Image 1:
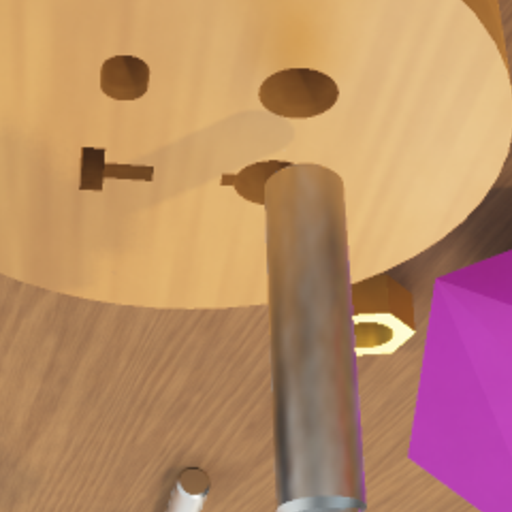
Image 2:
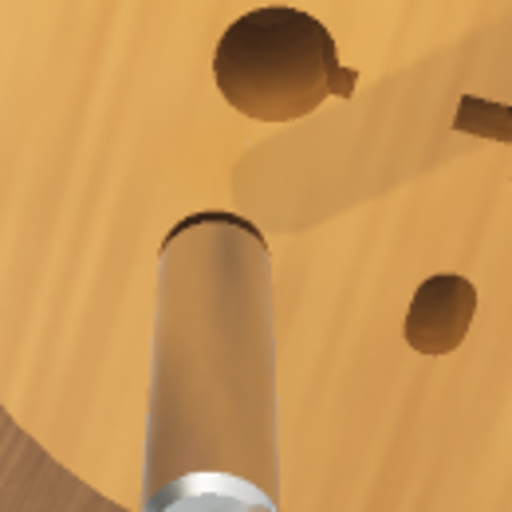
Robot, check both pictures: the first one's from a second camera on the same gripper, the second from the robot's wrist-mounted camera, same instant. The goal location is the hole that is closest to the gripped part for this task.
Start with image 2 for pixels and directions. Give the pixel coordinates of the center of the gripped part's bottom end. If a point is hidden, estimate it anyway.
(215, 269)

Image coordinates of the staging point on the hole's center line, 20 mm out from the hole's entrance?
(217, 381)

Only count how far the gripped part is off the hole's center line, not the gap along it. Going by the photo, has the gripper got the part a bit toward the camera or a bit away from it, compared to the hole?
A bit toward the camera, 4 mm.

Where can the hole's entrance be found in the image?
(214, 260)

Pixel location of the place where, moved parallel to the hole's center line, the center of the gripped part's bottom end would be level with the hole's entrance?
(213, 216)

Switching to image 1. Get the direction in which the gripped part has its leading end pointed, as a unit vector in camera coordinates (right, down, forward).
[-0.06, -0.91, 0.41]

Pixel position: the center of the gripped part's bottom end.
(303, 180)

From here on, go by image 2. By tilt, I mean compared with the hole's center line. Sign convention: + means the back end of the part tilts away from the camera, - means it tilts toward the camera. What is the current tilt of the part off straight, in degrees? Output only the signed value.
-2

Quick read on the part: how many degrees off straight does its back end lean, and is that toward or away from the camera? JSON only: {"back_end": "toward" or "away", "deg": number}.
{"back_end": "toward", "deg": 2}

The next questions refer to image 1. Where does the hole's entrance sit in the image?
(298, 93)

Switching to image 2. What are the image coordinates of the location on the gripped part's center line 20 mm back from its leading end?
(212, 391)

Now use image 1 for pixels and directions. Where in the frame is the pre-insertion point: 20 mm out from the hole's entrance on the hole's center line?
(301, 240)

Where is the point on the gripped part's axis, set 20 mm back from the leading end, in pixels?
(312, 340)

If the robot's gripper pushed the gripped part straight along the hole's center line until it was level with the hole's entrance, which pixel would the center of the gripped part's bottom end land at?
(302, 115)
